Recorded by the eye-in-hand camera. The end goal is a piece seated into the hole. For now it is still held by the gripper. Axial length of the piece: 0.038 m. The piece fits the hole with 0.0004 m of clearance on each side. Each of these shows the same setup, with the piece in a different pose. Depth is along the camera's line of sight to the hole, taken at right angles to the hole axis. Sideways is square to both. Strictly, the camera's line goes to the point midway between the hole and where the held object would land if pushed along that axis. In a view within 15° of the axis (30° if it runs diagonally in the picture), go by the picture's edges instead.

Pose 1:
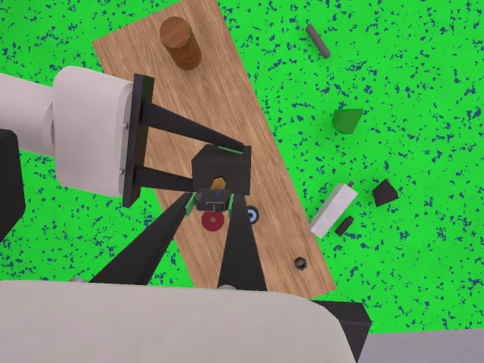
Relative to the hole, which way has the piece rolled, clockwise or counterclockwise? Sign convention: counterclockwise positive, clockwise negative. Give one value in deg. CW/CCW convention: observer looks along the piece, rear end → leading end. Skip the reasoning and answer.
0
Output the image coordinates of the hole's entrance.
[219, 182]
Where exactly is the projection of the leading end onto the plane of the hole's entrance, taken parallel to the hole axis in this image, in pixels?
[219, 182]
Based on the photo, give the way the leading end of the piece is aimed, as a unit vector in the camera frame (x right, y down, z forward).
[0.03, -0.37, 0.93]

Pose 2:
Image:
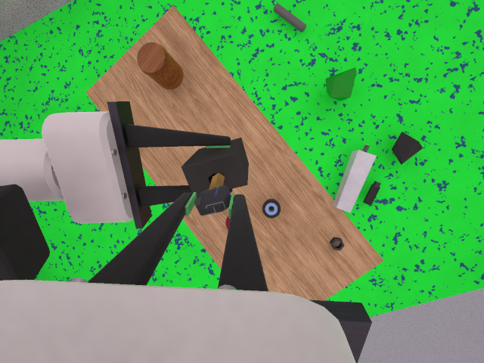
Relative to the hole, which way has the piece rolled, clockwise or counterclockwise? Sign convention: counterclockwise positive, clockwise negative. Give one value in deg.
0
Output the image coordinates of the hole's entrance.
[214, 180]
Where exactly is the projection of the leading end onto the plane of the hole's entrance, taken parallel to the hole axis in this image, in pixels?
[219, 177]
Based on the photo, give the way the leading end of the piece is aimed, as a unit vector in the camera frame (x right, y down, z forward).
[0.01, -0.49, 0.87]

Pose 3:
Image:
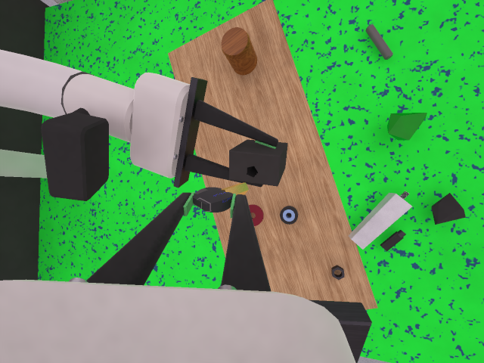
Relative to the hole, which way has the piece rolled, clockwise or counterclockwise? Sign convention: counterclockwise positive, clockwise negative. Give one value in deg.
0
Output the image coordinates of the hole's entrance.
[251, 171]
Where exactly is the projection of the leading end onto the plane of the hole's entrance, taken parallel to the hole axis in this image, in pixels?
[254, 174]
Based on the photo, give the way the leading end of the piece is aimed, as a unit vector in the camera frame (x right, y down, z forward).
[0.68, -0.23, 0.70]

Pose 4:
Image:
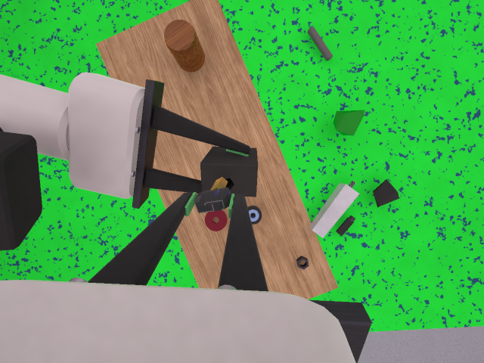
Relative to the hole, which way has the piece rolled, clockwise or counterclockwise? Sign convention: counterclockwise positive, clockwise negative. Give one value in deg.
13
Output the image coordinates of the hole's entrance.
[227, 184]
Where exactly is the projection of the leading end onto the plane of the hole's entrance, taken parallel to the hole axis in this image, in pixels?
[222, 179]
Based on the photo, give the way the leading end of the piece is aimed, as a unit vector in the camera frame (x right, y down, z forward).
[0.09, -0.37, 0.92]

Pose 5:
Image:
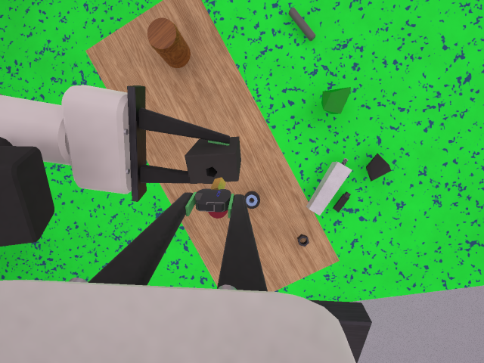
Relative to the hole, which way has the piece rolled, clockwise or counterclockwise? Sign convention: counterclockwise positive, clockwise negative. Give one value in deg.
-6
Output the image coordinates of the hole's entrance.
[211, 172]
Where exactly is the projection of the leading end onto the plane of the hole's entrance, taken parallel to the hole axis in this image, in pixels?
[224, 168]
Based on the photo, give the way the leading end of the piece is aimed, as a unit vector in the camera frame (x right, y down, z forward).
[0.03, -0.37, 0.93]
